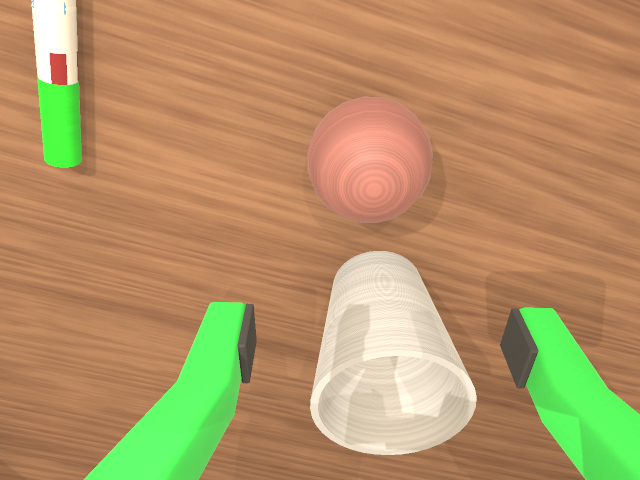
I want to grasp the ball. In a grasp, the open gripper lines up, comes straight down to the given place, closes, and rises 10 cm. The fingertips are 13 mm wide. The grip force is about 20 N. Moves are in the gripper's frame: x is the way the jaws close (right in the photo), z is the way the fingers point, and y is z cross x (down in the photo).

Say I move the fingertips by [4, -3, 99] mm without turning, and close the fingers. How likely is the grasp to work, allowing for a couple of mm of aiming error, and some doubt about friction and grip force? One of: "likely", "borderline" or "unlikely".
borderline

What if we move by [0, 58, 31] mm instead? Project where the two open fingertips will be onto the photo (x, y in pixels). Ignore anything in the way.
[275, 377] and [443, 381]

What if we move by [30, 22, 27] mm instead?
[362, 314] and [555, 318]

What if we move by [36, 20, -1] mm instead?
[391, 383] and [622, 387]

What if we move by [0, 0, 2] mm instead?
[256, 315] and [501, 319]

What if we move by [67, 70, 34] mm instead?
[450, 395] and [610, 398]

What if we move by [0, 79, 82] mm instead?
[287, 321] and [415, 323]
